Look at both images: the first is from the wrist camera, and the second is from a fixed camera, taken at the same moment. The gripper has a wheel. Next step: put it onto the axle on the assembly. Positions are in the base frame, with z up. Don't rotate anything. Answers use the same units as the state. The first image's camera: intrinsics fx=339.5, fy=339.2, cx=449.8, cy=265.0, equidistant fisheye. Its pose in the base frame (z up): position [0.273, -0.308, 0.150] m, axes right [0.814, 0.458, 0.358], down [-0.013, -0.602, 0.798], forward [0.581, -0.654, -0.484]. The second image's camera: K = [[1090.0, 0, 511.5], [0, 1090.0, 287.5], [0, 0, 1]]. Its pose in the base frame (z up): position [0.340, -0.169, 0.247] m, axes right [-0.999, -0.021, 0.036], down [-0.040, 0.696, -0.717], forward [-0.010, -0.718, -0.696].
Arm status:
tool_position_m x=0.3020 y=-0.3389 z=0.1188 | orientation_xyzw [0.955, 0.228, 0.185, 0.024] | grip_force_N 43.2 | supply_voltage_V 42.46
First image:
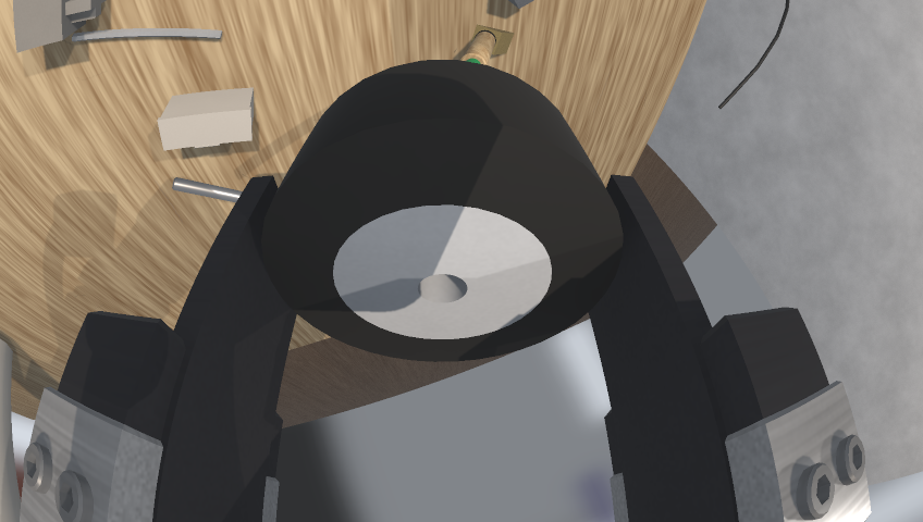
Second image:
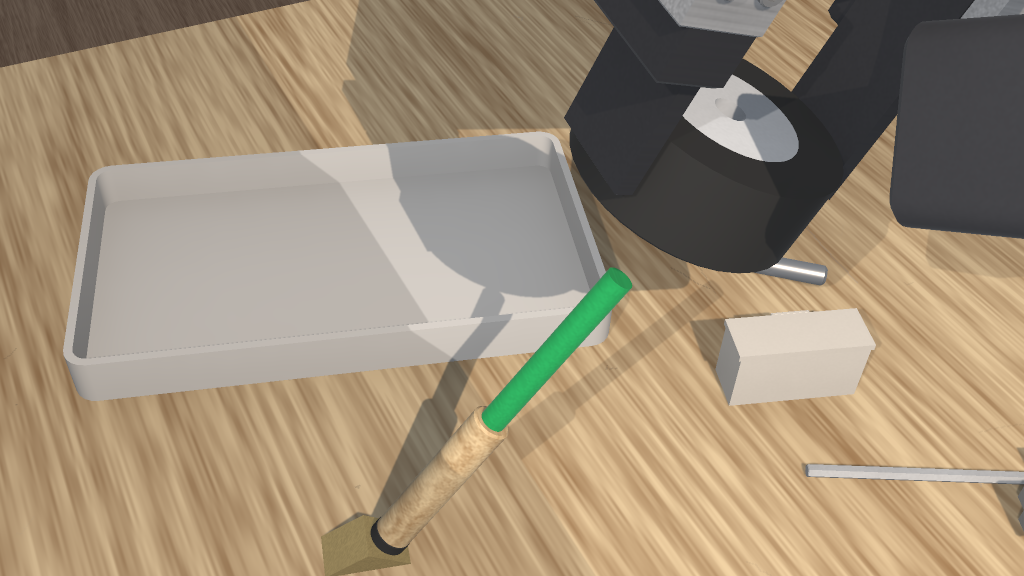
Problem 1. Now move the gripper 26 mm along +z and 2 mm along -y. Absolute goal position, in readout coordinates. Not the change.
x=0.3020 y=-0.3409 z=0.1448
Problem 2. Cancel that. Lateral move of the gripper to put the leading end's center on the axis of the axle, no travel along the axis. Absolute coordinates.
x=0.2984 y=-0.3395 z=0.1165
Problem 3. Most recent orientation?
[0.955, 0.228, 0.185, 0.024]
